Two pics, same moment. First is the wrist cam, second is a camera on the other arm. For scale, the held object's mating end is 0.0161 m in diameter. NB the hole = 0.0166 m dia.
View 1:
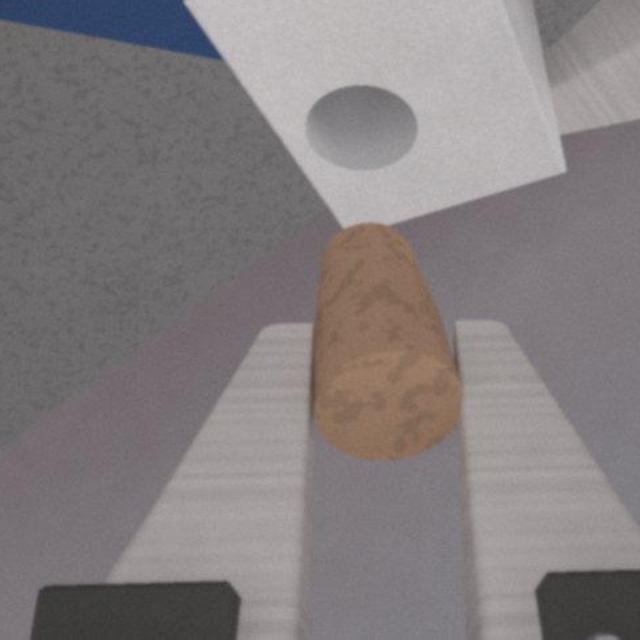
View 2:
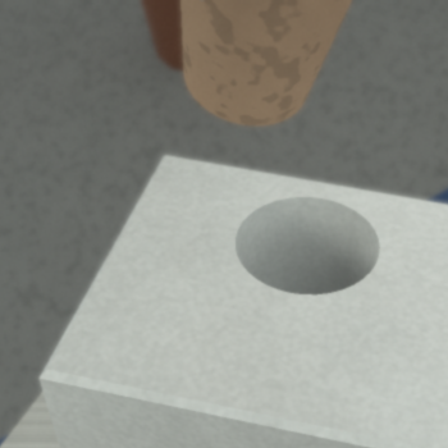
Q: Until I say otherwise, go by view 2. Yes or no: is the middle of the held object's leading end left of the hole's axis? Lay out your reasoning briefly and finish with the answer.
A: Leading end at [246, 77], hole at [307, 243]
Gap along the axis ≈ 18.4 mm
Pushed straight in, it lands at [248, 217]
Its miss has a component of 60.0 px left
Scale that way ≈ 8.64 px/mm
Offset = 60.0 / 8.64 = 6.9 mm
=> Yes

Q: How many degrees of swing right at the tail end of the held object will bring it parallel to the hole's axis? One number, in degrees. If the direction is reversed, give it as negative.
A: -10

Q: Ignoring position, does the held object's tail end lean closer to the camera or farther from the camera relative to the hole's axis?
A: Closer

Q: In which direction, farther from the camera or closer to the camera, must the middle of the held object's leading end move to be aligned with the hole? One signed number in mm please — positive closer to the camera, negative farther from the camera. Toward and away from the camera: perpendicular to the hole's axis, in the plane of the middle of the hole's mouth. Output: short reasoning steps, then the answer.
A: View 2: leading end at [246, 77], hole at [307, 243]
View 1: leading end at [367, 261], hole at [361, 129]
Let g be the gap along the axis, d the offset away from view 2's camera, and s the offset to the right in view 2
s ≈ -6.9 mm
In view 2 it looks 16.3 mm out along the axis: 0.74 g + 0.67 d + 0.03 s = 16.3
In view 1 it looks 0.9 mm across the axis (right is positive): -0.79 d - 0.61 s = 0.9
Solving: g = 18.5 mm, d = 4.2 mm
=> 4.2

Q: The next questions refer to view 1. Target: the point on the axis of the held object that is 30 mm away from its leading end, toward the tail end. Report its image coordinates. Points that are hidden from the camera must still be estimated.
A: [389, 408]

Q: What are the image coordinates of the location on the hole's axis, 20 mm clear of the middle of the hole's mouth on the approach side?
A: [361, 231]

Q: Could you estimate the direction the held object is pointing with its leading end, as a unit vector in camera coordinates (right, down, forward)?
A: [-0.12, -0.58, 0.81]

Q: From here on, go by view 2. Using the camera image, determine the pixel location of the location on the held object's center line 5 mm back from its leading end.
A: [254, 39]

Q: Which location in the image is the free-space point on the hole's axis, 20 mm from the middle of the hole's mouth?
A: [316, 88]

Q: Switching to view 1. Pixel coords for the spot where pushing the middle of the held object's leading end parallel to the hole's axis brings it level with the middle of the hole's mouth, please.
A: [367, 169]

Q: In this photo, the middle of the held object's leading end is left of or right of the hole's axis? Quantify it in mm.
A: Right, 0.9 mm

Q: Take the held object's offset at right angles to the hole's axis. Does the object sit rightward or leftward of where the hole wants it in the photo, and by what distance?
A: Rightward, 0.9 mm

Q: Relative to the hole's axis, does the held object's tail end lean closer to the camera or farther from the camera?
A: Closer
